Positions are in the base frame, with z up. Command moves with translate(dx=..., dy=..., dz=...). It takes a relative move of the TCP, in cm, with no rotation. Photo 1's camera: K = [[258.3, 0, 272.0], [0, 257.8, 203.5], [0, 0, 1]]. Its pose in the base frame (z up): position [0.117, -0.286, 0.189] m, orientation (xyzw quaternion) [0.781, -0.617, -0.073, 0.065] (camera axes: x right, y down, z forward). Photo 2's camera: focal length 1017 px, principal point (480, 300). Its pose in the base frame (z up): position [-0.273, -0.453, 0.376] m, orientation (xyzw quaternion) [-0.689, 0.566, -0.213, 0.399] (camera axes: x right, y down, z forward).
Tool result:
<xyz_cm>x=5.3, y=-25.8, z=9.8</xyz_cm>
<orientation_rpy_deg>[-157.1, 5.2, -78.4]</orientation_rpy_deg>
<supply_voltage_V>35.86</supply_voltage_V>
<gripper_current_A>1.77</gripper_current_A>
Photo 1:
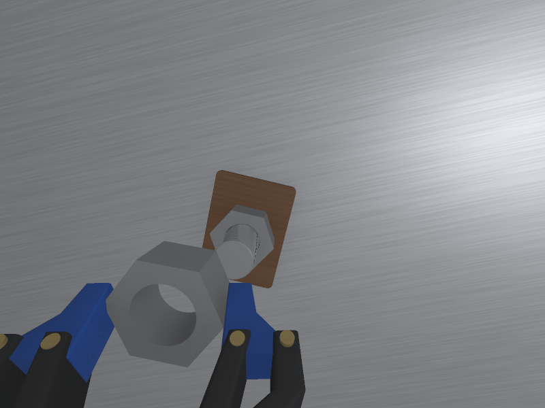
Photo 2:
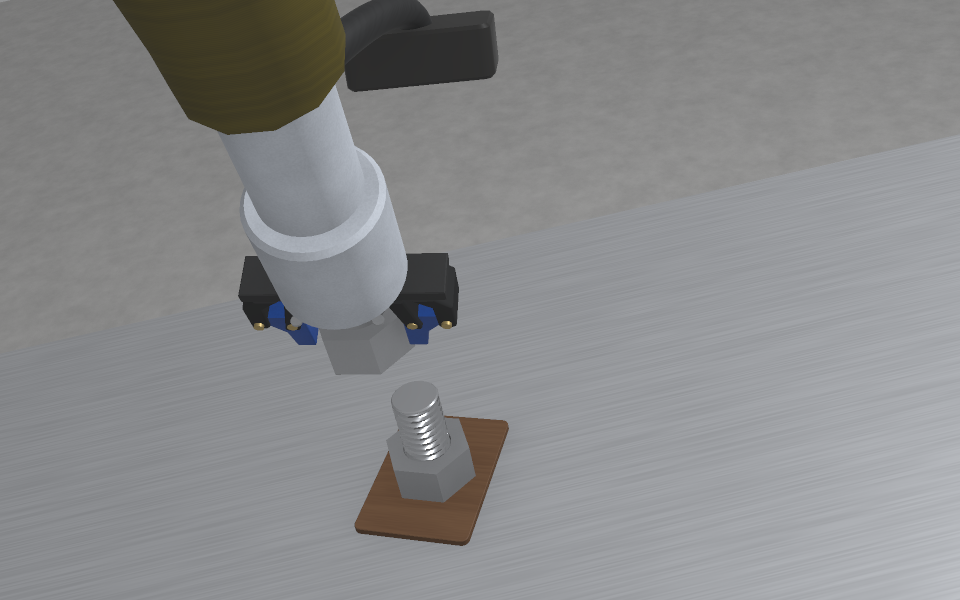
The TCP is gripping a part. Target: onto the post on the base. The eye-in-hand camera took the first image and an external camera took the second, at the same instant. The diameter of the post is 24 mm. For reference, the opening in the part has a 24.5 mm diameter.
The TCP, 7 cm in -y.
translate(dx=0.0, dy=-7.0, dz=0.0)
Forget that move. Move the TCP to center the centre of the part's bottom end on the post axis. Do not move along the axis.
translate(dx=0.2, dy=-1.4, dz=0.0)
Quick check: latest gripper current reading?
1.77 A
